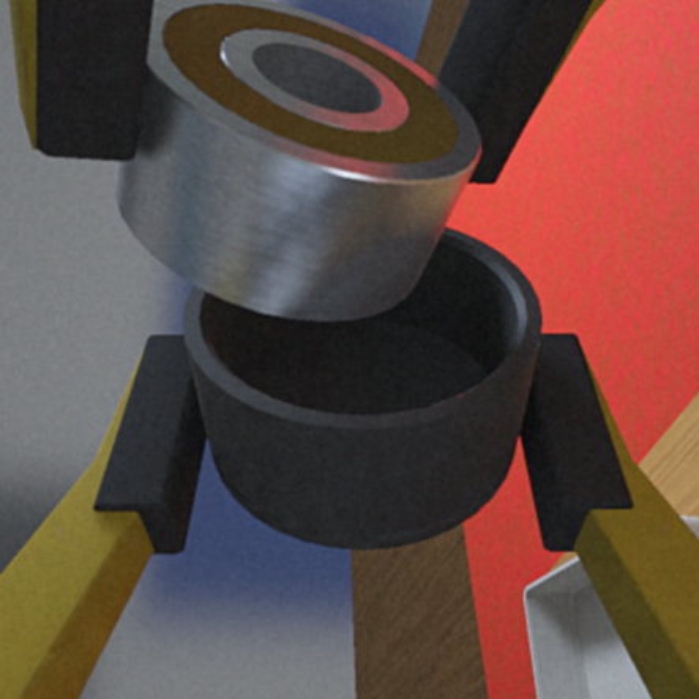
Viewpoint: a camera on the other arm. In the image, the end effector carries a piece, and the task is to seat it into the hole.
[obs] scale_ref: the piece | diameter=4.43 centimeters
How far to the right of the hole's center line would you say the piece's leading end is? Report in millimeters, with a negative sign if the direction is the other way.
-11
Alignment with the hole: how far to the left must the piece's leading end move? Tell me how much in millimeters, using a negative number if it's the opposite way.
-11
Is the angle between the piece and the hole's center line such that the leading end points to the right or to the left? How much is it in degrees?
19° left
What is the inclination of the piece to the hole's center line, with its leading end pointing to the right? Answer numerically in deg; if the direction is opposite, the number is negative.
-19
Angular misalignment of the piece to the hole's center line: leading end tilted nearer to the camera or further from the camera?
further
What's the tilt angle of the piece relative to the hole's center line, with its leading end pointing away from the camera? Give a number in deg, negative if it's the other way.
4
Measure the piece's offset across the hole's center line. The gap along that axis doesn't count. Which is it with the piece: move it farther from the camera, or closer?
Move it closer to the camera, 9 mm.
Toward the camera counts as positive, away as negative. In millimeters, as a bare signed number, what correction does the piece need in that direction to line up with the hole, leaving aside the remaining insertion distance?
9
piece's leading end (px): (278, 214)
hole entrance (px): (362, 301)
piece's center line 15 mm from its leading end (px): (307, 117)
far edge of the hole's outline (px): (353, 223)
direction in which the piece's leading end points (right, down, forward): [-0.33, 0.66, 0.67]
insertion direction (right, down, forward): [0.00, 0.74, 0.68]
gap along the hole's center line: 10 mm
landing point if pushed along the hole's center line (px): (284, 272)
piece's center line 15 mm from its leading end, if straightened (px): (268, 108)
